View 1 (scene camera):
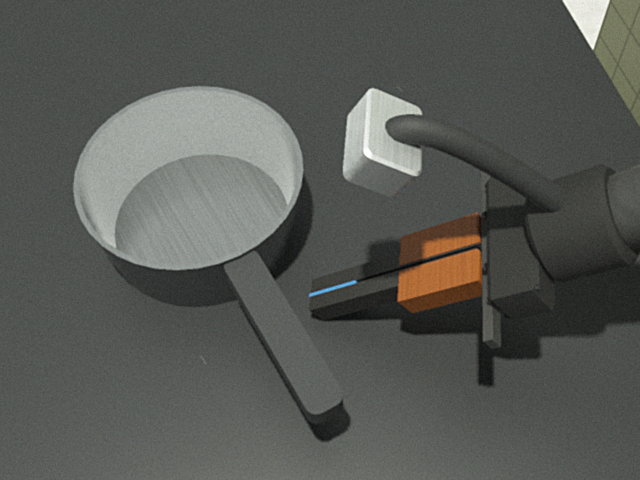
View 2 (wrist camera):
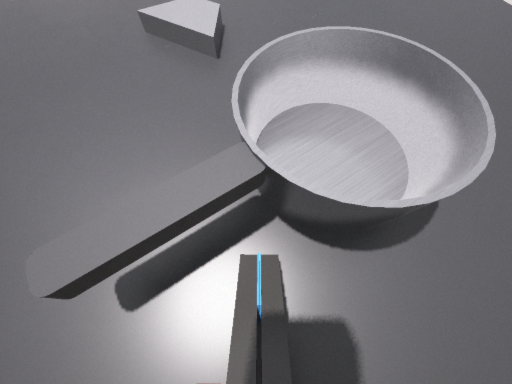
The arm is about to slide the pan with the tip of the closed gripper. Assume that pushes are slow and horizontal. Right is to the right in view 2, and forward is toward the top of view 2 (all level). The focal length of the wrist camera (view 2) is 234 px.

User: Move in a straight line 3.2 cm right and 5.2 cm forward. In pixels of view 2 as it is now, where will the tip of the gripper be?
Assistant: (303, 188)

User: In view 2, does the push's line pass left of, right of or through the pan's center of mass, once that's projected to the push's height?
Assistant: Through it

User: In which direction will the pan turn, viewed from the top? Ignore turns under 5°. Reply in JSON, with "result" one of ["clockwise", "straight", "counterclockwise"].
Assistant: {"result": "straight"}
